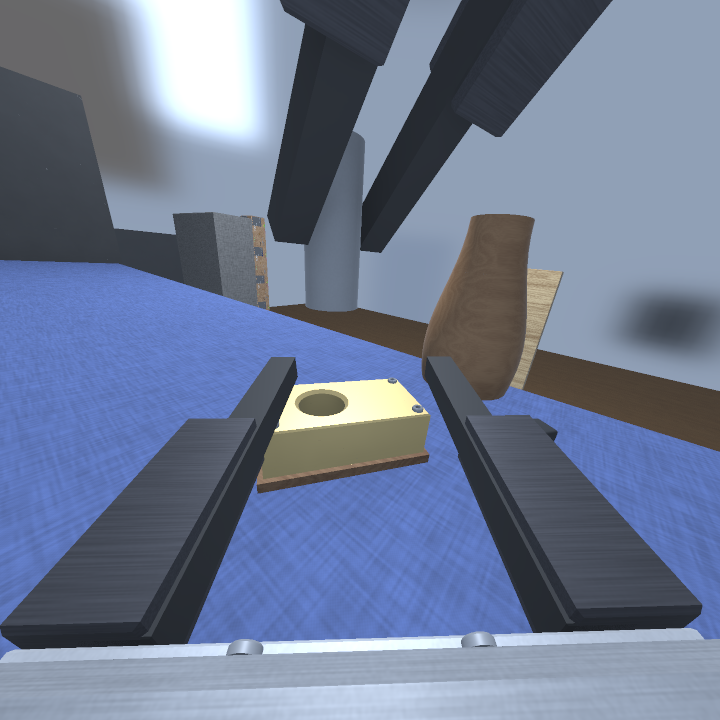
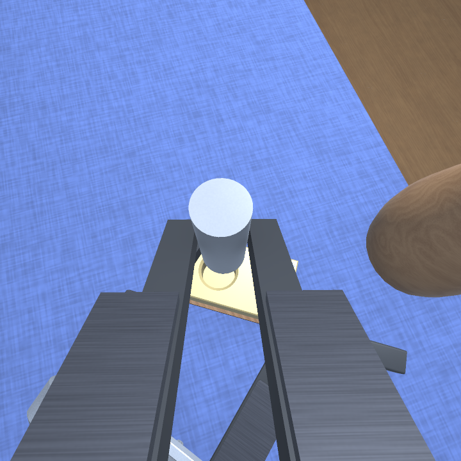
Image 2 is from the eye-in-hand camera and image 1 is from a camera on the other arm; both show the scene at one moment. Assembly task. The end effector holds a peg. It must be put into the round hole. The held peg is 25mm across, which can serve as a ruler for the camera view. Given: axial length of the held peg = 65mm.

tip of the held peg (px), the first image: (331, 306)
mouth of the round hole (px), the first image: (322, 401)
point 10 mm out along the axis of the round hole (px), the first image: (322, 385)
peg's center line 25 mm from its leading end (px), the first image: (332, 251)
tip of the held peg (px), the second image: (223, 252)
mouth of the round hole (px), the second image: (218, 270)
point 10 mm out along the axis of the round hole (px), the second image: (218, 267)
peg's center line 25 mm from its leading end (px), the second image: (222, 239)
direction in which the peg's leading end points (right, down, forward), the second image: [0.00, 0.34, 0.94]
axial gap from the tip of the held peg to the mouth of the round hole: 5.29 cm
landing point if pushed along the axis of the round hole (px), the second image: (223, 271)
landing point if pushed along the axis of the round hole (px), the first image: (328, 400)
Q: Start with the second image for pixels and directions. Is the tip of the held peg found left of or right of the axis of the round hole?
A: right
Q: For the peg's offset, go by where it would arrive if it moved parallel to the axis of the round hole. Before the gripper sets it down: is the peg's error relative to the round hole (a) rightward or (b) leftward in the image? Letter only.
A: a
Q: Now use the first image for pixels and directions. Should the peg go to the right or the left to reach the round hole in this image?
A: The left
